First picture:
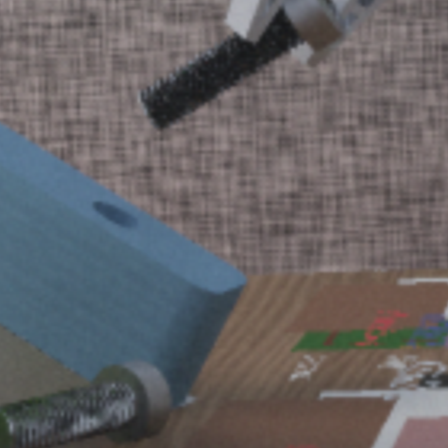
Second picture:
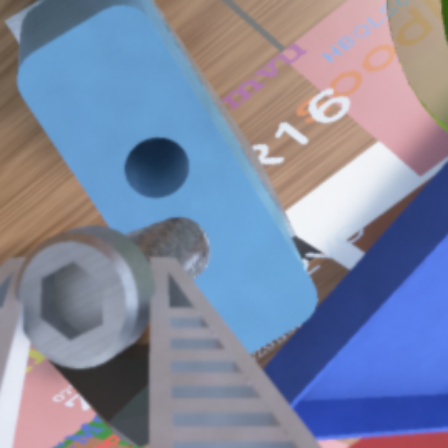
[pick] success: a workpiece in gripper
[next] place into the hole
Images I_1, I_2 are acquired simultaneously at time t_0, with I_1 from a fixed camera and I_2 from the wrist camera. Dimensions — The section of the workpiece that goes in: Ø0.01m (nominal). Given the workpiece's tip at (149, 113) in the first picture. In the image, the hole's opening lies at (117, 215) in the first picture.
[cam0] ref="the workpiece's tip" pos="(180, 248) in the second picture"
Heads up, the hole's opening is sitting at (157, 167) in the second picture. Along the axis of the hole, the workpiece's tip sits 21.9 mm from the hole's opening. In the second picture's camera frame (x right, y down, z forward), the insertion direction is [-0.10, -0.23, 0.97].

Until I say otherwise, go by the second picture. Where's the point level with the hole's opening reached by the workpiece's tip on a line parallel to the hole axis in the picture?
(164, 188)

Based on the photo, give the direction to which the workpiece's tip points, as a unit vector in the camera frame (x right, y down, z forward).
[0.32, 0.10, 0.94]

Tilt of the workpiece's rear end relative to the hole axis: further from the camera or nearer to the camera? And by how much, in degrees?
nearer, 25°

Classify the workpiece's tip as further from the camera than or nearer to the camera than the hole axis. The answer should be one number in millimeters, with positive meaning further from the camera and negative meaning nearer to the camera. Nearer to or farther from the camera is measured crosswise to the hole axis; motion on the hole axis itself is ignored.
4.1

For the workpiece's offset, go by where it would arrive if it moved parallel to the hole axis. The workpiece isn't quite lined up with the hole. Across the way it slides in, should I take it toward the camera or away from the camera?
toward

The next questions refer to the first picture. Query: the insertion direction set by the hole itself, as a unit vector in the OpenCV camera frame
[-0.44, 0.83, 0.34]

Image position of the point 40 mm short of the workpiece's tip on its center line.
(315, 8)

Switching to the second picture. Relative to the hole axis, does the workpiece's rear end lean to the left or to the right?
left

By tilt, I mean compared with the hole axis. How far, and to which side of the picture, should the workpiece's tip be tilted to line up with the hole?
19° to the left

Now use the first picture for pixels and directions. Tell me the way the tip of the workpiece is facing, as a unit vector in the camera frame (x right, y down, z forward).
[-0.84, 0.50, 0.22]

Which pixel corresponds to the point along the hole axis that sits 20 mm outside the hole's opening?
(160, 131)

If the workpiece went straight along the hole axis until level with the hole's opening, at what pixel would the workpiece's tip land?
(103, 205)

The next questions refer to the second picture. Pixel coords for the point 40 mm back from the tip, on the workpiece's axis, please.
(81, 296)

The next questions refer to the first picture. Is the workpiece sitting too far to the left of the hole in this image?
Yes

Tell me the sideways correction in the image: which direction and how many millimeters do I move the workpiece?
Right, 3.6 mm
